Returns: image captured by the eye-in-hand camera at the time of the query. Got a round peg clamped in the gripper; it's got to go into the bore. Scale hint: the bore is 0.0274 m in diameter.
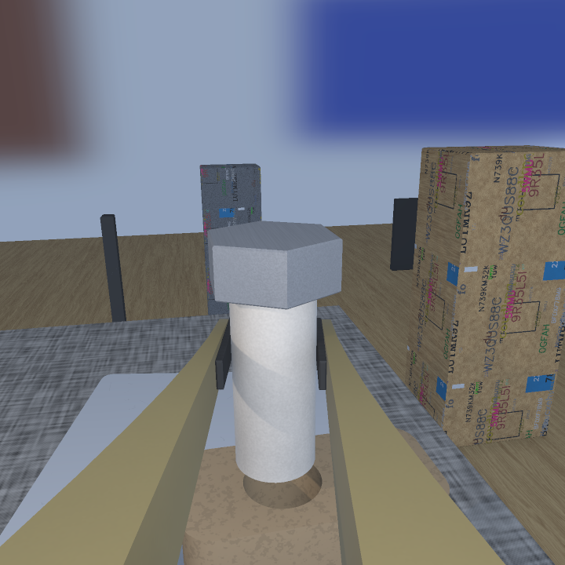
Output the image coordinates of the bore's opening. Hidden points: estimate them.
(282, 480)
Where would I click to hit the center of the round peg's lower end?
(275, 455)
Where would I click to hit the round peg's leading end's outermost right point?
(314, 455)
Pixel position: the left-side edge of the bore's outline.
(243, 480)
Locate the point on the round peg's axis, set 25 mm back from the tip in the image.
(274, 391)
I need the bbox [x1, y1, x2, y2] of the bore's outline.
[243, 455, 321, 508]
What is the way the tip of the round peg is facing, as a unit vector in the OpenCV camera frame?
[0.01, 0.95, 0.31]
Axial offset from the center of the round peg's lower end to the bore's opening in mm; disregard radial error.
9.7 mm
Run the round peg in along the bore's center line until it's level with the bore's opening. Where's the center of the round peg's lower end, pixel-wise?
(275, 479)
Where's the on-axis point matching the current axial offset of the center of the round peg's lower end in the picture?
(282, 456)
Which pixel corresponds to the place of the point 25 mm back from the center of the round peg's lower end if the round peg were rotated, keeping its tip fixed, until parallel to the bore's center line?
(274, 391)
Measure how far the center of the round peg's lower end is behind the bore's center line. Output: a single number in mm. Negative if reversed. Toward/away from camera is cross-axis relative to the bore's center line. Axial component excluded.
+0.3
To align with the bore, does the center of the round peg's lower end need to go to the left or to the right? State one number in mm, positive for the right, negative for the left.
+2.4
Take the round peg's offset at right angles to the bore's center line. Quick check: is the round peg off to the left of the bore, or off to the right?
It's off to the left.
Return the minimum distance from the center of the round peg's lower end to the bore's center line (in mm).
2.4
